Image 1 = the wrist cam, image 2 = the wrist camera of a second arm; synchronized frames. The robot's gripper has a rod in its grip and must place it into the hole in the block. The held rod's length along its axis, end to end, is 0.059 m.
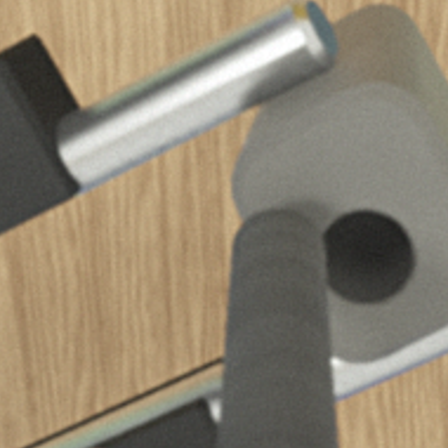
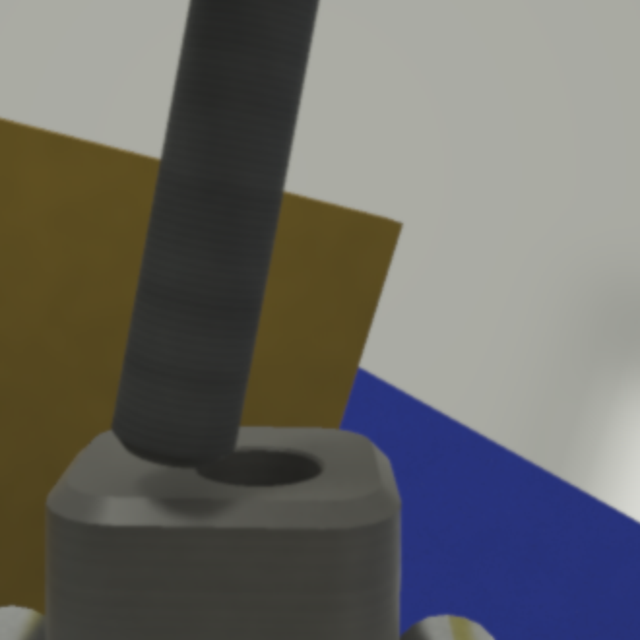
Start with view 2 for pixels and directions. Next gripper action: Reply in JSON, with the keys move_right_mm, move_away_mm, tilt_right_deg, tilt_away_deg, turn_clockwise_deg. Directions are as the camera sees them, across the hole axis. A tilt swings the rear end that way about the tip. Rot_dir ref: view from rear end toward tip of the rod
{"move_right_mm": 7.1, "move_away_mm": 6.3, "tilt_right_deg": -10, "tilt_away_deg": 1, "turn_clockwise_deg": 0}
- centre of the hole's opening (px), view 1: (365, 258)
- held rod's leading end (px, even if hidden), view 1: (277, 245)
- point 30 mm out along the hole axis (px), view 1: (358, 385)
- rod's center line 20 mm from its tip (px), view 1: (278, 354)
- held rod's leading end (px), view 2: (171, 451)
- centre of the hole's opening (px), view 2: (258, 465)
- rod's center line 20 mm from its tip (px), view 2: (218, 197)
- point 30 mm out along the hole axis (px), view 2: (261, 106)
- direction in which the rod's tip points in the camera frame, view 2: [-0.18, 0.98, 0.03]
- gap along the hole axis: 3.1 mm
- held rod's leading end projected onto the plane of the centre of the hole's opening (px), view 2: (170, 490)
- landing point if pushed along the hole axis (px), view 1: (280, 235)
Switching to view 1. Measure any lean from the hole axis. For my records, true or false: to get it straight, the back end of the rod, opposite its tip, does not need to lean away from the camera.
True
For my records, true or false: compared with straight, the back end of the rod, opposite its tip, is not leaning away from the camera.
False
